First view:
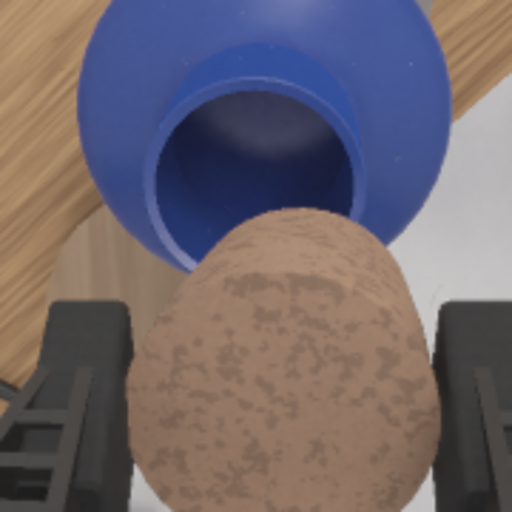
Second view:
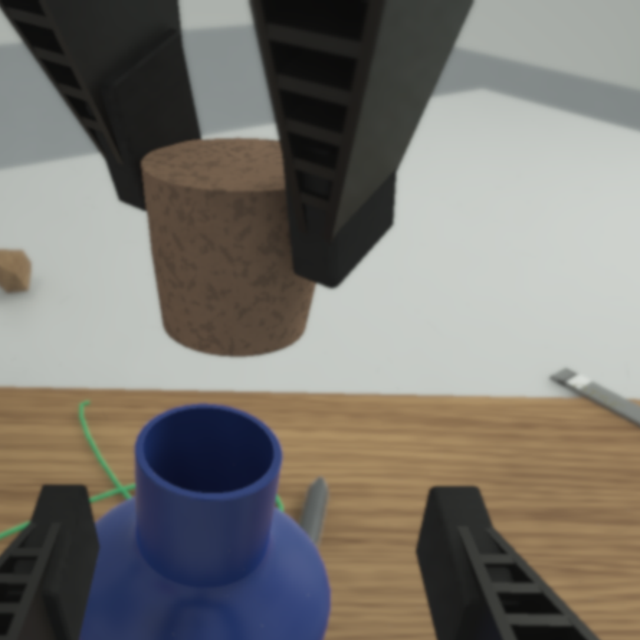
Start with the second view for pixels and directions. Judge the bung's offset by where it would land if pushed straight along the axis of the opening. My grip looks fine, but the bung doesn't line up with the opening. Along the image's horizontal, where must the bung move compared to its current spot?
To the left of it.
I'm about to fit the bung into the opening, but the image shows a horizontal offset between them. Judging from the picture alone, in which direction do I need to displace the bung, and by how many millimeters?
Left, 3.3 mm.
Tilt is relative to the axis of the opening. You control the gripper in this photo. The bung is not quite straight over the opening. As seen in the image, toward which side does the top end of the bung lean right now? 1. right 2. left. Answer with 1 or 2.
2
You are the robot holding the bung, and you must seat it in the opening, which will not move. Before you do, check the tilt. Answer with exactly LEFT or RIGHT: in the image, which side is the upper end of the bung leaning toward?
LEFT
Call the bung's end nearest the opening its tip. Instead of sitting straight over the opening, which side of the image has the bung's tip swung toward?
Right
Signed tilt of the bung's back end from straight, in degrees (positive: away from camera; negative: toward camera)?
+3.1°
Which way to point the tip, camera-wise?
Away from the camera.
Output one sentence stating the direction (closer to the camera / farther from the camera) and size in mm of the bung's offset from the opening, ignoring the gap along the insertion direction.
The bung is 8.1 mm closer to the camera.
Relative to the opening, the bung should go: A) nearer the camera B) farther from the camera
B
